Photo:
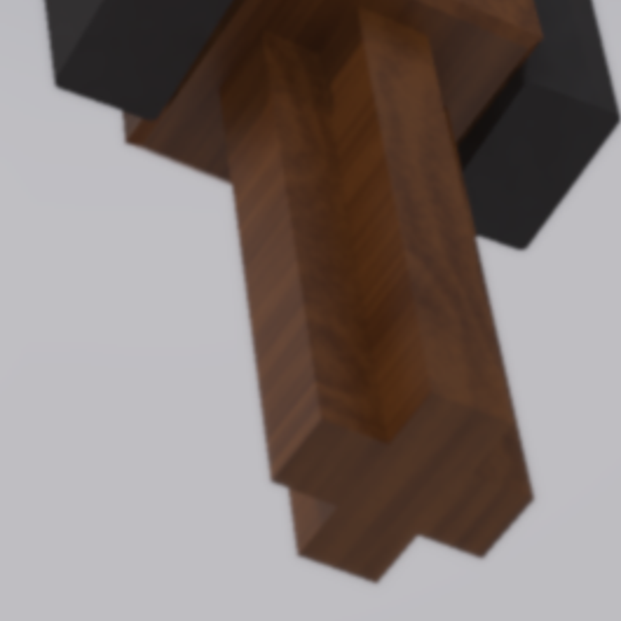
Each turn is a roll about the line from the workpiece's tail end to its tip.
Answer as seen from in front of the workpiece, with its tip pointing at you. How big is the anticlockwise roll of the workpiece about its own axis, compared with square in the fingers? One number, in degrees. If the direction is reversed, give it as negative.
-3.0

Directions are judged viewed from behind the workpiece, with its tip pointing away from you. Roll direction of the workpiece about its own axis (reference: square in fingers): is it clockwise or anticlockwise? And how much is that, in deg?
3.0° anticlockwise

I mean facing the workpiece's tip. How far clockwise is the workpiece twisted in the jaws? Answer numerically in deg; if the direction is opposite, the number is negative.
3.0

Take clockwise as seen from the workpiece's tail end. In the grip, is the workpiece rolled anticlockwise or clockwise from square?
anticlockwise
